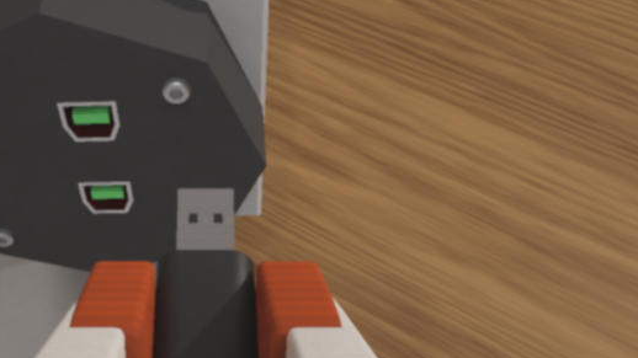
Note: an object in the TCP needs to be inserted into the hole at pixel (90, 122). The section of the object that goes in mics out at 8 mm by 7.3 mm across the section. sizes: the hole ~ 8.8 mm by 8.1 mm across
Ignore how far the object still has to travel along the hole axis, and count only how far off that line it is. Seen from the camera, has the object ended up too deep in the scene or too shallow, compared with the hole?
Too shallow

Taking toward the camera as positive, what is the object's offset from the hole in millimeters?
11.3 mm

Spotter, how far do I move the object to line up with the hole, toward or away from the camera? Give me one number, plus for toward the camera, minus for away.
-11.3 mm

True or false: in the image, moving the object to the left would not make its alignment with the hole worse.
True

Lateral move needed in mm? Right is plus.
-19.7 mm
